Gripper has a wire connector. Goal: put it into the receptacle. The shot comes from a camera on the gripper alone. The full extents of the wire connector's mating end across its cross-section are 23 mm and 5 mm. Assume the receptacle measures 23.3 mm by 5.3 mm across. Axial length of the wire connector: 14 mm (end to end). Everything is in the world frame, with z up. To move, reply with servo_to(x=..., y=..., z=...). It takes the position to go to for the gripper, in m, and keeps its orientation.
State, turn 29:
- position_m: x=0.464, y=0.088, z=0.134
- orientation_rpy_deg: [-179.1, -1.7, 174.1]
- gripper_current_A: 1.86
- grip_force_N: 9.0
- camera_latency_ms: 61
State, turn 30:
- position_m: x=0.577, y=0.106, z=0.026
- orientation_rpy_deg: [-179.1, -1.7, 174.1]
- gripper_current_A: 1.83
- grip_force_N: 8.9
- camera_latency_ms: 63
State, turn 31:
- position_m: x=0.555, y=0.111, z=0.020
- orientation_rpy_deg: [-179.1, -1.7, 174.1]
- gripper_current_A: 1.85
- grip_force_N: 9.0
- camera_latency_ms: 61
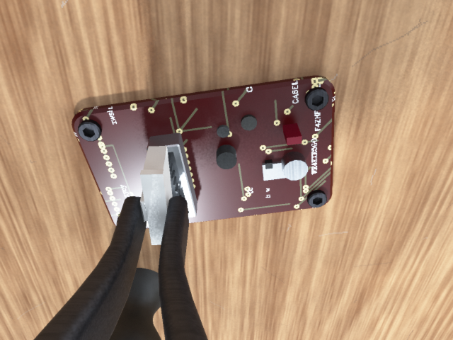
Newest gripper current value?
1.85 A

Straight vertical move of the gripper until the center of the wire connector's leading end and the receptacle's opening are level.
servo_to(x=0.555, y=0.111, z=0.019)

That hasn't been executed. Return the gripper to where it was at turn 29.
servo_to(x=0.464, y=0.088, z=0.134)
